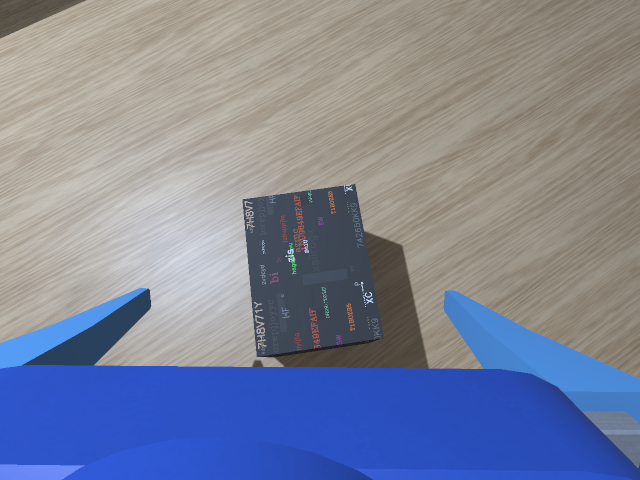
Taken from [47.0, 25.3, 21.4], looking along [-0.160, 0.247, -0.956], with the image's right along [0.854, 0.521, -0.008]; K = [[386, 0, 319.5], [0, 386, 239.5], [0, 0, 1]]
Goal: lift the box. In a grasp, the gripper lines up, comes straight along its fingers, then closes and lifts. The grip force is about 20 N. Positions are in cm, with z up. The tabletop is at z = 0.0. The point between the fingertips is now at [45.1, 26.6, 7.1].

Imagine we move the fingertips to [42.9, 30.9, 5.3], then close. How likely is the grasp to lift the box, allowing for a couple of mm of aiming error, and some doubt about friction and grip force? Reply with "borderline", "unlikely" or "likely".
likely

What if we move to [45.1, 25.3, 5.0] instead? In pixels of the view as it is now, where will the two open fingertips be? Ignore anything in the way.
[153, 331] and [415, 333]

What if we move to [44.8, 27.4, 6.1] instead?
[169, 281] and [439, 282]

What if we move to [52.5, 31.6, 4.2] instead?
[378, 298] and [625, 299]

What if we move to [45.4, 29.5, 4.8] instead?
[218, 254] and [463, 255]
